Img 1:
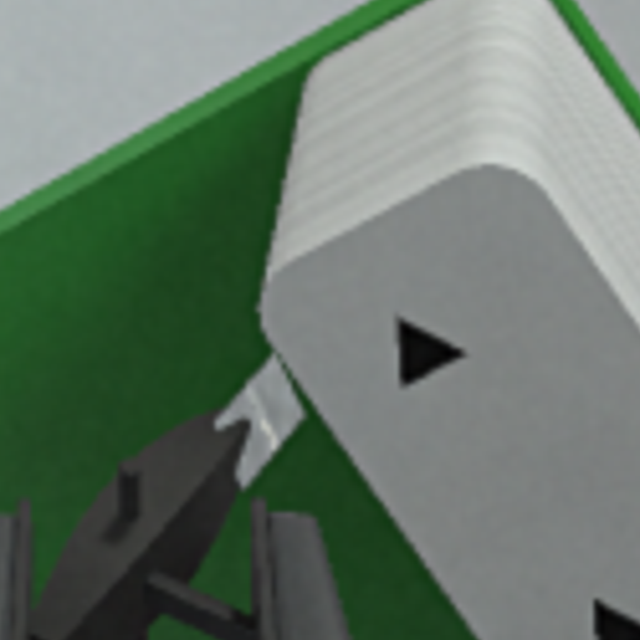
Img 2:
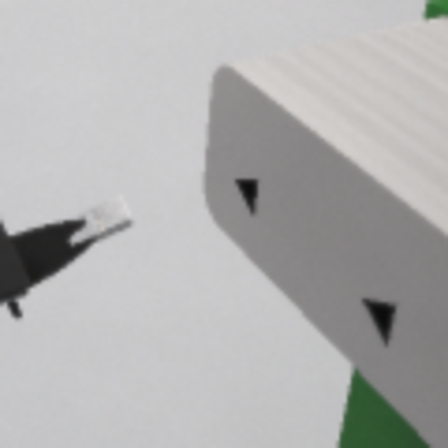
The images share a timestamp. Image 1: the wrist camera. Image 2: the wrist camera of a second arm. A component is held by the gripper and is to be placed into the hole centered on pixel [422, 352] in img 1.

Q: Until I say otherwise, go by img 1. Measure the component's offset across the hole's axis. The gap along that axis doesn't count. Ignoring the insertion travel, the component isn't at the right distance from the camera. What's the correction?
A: Move it farther from the camera.

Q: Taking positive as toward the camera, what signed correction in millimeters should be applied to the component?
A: -3 mm

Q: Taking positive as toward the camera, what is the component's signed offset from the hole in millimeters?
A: +3 mm

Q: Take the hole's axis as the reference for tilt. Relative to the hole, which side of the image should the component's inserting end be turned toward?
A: Left

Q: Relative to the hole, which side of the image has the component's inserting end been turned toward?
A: Right

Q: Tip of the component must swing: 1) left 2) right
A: 1

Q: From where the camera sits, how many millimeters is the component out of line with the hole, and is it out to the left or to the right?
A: 10 mm, to the left

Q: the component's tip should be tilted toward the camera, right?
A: no

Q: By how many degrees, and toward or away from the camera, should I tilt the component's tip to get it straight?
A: 6 degrees, away from the camera.

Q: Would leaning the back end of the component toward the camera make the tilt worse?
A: No

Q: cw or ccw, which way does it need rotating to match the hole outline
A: ccw

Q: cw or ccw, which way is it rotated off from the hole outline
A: cw
